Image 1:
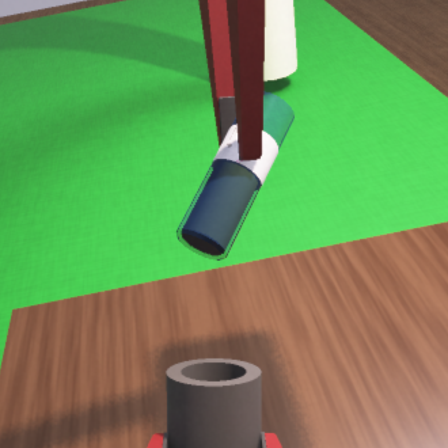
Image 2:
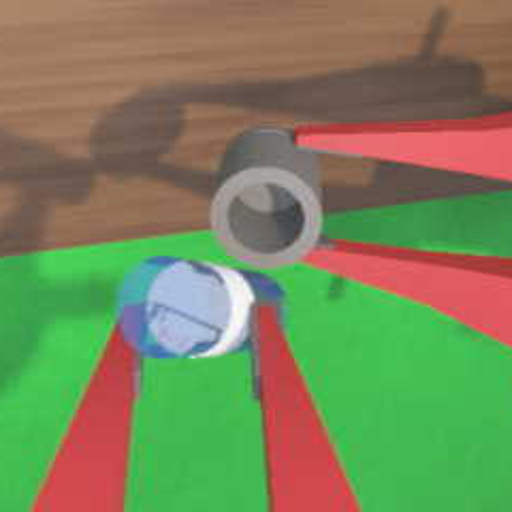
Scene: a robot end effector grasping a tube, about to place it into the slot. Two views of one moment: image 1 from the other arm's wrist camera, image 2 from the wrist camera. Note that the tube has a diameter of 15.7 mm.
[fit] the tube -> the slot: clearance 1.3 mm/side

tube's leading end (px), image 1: (200,247)
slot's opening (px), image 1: (213,371)
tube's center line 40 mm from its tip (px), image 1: (258,131)
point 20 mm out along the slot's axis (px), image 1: (213,300)
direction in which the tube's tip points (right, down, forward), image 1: [-0.43, 0.86, -0.29]
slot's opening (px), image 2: (265,218)
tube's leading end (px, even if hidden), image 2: (252,311)
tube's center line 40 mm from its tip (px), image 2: (181,307)
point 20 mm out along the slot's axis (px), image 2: (262,260)
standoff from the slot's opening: 34.8 mm
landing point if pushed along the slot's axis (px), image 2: (259,230)
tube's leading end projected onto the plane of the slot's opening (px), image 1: (201,370)
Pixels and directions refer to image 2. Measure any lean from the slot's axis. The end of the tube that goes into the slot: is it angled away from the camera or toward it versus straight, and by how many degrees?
Away from the camera, 30.9°
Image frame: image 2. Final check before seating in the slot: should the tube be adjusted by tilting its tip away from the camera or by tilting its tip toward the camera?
It should be adjusted by tilting its tip 30.9° toward the camera.
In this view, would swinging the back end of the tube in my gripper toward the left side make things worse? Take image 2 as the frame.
Yes
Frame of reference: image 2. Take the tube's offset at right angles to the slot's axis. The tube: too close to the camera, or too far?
Too far
